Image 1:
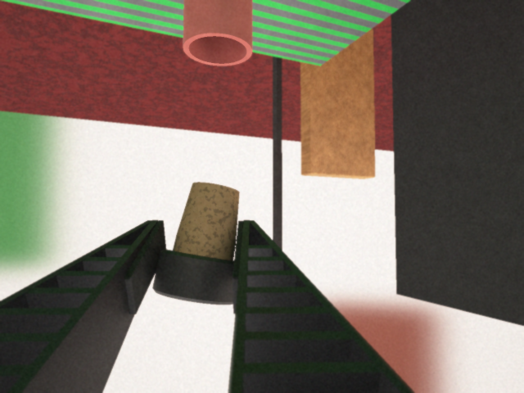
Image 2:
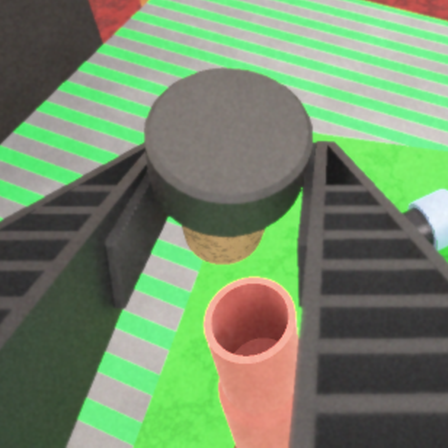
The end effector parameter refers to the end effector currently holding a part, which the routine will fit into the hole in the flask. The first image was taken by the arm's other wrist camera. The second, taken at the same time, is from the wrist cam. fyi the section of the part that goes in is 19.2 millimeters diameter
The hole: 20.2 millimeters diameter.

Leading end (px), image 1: (216, 188)
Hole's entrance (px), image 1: (218, 51)
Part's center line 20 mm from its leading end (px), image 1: (204, 248)
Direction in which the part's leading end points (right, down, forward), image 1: [0.16, -0.97, 0.16]
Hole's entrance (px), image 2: (250, 318)
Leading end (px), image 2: (224, 228)
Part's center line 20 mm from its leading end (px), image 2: (227, 176)
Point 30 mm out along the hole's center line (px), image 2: (237, 258)
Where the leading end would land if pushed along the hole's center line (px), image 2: (247, 334)
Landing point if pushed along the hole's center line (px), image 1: (217, 45)

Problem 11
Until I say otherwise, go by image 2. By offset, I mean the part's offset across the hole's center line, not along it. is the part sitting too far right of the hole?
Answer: no

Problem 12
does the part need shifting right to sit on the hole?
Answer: yes

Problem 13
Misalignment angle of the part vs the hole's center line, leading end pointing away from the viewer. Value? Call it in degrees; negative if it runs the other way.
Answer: +8

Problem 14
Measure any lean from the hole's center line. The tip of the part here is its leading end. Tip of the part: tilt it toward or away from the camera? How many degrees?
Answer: Toward, 8°

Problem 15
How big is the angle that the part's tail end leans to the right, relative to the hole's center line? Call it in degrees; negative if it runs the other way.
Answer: +7

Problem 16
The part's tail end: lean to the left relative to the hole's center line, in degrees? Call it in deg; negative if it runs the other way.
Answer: -7

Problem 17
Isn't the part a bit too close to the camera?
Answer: Yes
